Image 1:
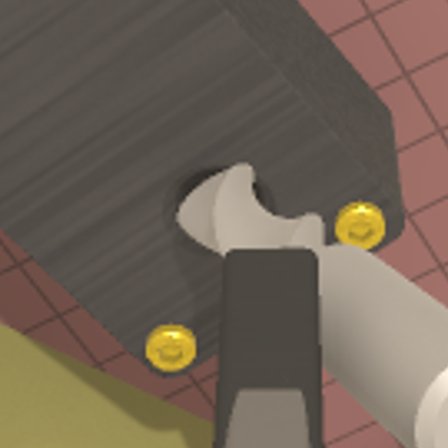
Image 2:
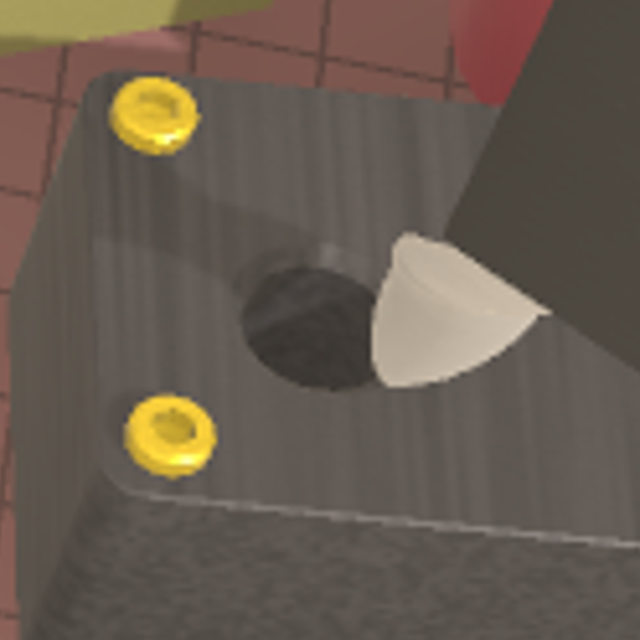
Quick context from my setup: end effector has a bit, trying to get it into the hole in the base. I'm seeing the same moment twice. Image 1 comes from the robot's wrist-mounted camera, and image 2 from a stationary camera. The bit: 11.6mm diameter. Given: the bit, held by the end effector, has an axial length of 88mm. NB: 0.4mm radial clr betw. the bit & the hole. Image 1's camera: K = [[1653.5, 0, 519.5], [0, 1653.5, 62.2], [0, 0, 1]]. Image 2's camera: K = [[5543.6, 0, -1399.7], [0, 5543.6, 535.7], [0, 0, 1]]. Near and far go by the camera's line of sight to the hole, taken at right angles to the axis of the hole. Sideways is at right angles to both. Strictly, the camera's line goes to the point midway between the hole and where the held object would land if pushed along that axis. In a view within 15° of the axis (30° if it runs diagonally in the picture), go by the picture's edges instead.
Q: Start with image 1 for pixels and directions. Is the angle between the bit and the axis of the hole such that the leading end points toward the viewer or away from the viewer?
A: away
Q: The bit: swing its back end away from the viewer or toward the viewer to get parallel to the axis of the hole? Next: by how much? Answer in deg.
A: 20 degrees away
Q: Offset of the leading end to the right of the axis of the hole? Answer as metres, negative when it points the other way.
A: -0.001
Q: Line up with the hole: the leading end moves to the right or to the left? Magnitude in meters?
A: 0.001 m right
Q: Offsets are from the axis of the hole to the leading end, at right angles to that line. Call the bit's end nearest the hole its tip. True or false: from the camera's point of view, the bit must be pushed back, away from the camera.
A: True
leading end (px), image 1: (216, 196)
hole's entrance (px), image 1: (219, 212)
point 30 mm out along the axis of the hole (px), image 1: (211, 350)
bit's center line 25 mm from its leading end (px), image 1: (270, 242)
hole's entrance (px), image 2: (322, 318)
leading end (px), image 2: (406, 318)
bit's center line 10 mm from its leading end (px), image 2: (453, 293)
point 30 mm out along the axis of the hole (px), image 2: (428, 84)
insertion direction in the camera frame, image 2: [-0.01, 0.56, 0.83]
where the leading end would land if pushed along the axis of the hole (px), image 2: (386, 359)
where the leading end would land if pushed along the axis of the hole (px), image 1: (217, 174)
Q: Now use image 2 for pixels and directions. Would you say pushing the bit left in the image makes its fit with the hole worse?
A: No
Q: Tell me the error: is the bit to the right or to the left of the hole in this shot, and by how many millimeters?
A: To the right, 6 millimeters
